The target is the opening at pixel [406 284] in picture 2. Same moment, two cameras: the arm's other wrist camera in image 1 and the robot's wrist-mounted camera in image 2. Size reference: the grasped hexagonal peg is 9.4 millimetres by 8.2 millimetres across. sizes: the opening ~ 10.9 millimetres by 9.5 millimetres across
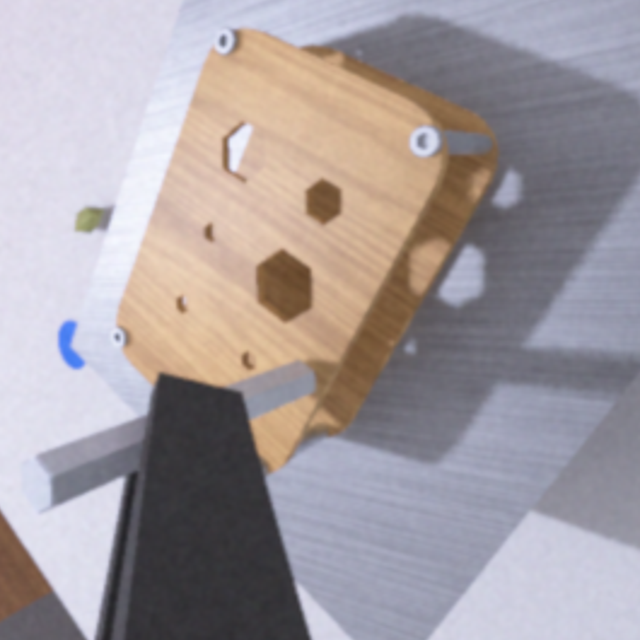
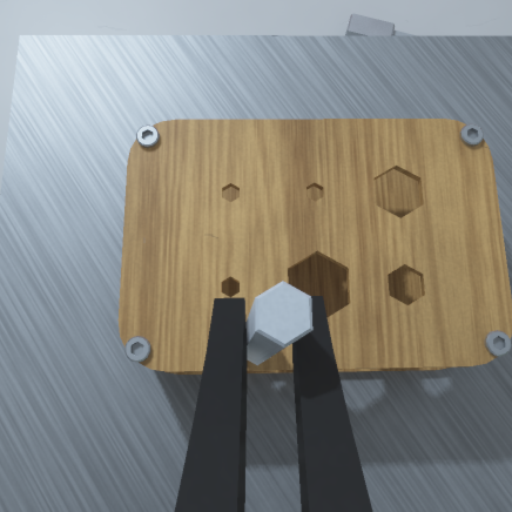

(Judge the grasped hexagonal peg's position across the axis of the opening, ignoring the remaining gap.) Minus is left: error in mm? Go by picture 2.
-39 mm

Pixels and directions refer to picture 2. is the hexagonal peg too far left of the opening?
yes

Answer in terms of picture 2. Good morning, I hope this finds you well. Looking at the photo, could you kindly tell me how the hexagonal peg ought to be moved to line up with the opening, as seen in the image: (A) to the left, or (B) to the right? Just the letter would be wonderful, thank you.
B

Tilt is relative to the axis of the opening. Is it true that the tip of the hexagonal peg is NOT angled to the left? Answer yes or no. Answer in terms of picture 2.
no

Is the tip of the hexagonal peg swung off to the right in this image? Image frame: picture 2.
No.

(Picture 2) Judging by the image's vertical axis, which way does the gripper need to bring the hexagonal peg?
Up

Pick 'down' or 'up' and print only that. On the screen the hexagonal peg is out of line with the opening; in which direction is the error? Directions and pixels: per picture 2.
down

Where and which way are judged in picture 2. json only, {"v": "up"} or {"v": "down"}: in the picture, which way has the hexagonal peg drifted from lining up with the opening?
{"v": "down"}
